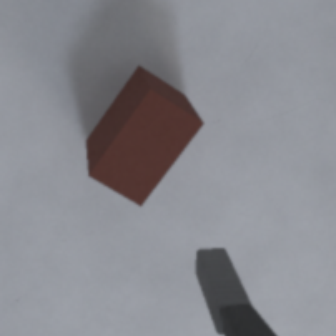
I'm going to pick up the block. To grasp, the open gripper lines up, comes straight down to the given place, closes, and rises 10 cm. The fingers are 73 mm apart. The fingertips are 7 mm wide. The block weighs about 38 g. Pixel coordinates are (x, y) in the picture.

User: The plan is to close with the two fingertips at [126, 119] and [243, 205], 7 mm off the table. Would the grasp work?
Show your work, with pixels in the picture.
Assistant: Way in: a finger hits the block at [125, 151].
Answer: No.
